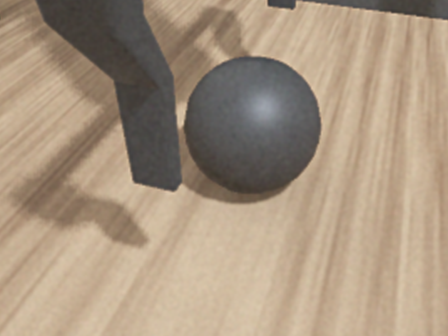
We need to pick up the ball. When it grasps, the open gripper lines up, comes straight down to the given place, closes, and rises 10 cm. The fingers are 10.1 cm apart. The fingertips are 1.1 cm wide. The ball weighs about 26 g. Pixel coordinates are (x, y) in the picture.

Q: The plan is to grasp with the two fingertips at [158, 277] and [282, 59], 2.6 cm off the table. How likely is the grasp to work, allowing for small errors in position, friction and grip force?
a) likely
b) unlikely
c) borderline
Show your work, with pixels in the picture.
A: Way in: clear.
The fingers overlap it by 1.7 cm from their tips.
Width at the pads: 4.1 cm
Once gripped, the pads press on it about 10° from head-on.
Weight: about 26 g
Center of mass: [253, 124], 0.0 cm horizontally from the middle of where it's gripped
The pads can hold that.
Answer: a
